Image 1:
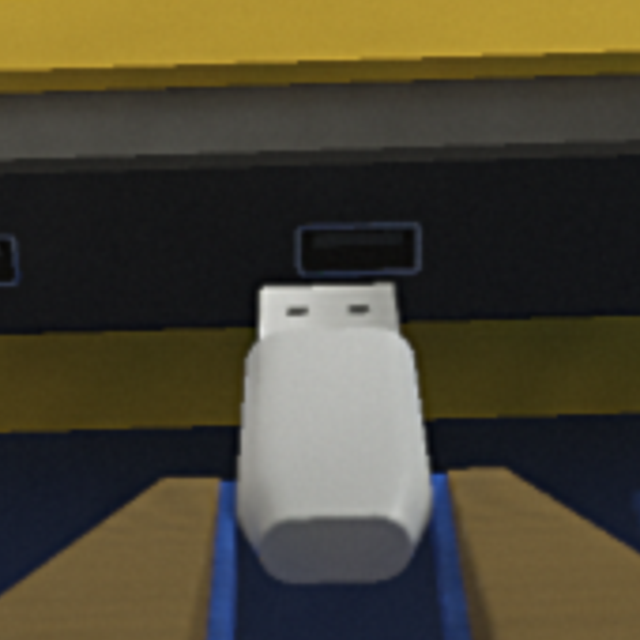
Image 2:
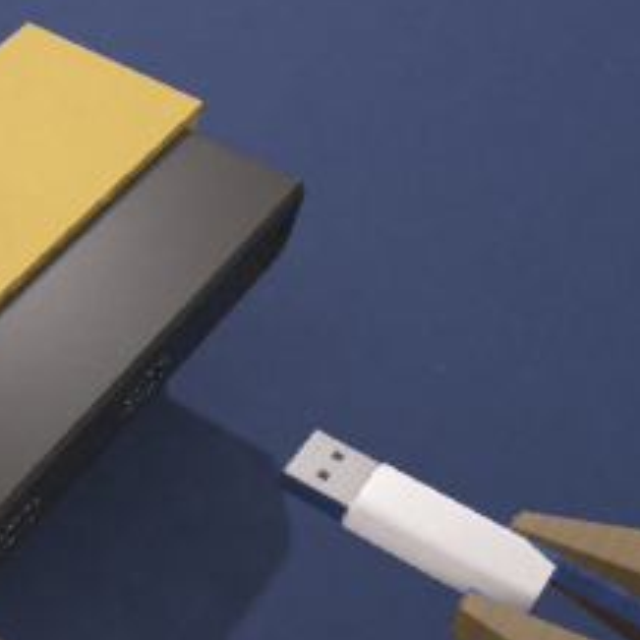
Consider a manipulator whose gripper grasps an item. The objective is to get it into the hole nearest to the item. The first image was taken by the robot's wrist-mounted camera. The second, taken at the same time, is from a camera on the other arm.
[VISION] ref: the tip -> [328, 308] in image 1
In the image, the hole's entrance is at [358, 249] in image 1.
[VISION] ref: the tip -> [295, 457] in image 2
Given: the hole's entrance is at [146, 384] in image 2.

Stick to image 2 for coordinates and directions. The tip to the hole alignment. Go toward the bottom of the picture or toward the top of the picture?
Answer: down

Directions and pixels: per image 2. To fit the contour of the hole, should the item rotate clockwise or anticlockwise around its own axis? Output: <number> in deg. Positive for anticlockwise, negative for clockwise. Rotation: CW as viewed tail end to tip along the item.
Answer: 0

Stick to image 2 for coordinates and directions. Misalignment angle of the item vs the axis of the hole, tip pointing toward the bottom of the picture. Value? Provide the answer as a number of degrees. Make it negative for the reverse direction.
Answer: 0

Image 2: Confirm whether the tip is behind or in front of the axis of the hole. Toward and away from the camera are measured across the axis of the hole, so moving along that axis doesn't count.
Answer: in front

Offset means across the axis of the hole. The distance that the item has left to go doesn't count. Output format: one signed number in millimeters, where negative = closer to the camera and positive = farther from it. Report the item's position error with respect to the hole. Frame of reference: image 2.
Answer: -6.6

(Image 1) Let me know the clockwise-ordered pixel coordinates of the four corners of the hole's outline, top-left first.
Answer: [300, 230], [416, 226], [416, 268], [301, 272]

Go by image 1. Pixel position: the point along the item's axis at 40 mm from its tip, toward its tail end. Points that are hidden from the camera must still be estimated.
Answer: [335, 533]

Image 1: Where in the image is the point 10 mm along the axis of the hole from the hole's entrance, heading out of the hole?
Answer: [361, 285]

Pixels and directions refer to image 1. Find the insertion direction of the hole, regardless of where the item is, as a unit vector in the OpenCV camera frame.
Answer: [-0.01, -0.39, 0.92]

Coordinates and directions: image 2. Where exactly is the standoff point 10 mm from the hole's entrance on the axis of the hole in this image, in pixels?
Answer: [195, 411]

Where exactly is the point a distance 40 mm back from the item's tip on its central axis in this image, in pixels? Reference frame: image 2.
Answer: [526, 584]

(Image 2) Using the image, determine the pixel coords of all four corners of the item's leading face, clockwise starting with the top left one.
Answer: [315, 427], [308, 445], [275, 486], [282, 469]

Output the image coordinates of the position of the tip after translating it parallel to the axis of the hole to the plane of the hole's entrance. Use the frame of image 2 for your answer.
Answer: [143, 373]

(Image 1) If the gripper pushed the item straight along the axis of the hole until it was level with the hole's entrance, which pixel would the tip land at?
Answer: [324, 198]
